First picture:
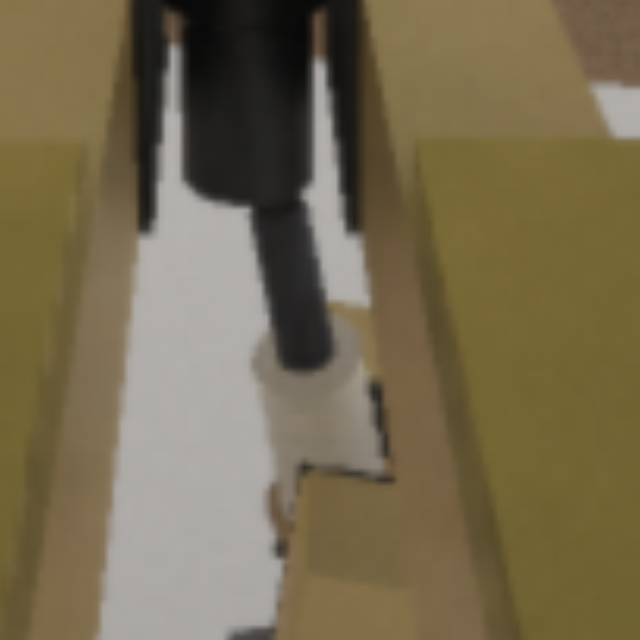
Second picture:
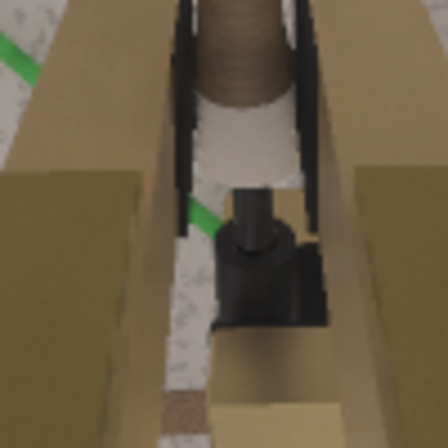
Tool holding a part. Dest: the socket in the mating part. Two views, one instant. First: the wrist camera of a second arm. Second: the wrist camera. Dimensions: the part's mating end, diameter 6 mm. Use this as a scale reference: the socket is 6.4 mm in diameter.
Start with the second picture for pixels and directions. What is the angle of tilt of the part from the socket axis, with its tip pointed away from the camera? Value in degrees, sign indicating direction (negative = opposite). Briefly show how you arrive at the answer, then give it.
Tip at (254, 237)
30 mm back along its center line: (245, 90)
If it were straight, that would be at (248, 68)
The difference has a component of 19.8 px closer to the camera
At about 4.03 px/mm, that's 19.8 / 4.03 = 4.9 mm
Its tail end leans asin(4.9 / 30) = 9° that way, so its tip points farther from the camera
So: 9

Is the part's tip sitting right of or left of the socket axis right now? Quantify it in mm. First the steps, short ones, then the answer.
Tip at (254, 237), socket at (254, 241)
Gap along the axis ≈ 3.2 mm
Pushed straight in, it lands at (255, 254)
Its miss has a component of 0.3 px right
Scale that way ≈ 6.52 px/mm
Offset = 0.3 / 6.52 = 0.0 mm
So: 0.0 mm

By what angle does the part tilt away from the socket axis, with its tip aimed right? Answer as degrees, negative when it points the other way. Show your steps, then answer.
Tip at (254, 237)
30 mm back along its center line: (245, 90)
If it were straight, that would be at (248, 68)
The difference has a component of 4.2 px left
At about 7.2 px/mm, that's 4.2 / 7.2 = 0.6 mm
Its tail end leans asin(0.6 / 30) = 1° that way, so its tip points right
So: 1

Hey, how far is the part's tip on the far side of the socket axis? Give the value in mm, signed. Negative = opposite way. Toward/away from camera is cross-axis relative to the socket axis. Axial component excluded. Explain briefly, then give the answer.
The second picture: tip at (254, 237), socket at (254, 241)
The first picture: tip at (277, 203), socket at (247, 173)
Let g be the gap along the axis, d the offset away from the second picture's camera, and s the offset to the right in the second picture
s ≈ 0.0 mm
In the second picture it looks 0.5 mm out along the axis: 0.75 g + 0.66 d = 0.5
In the first picture it looks 2.9 mm across the axis (right is positive): -1.0 d - 0.06 s = 2.9
Solving: g = 3.2 mm, d = -2.9 mm
So: -2.9
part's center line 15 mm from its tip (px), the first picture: (303, 337)
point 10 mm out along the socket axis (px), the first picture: (249, 265)
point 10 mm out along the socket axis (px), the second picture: (252, 188)
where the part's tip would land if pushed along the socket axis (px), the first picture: (276, 174)
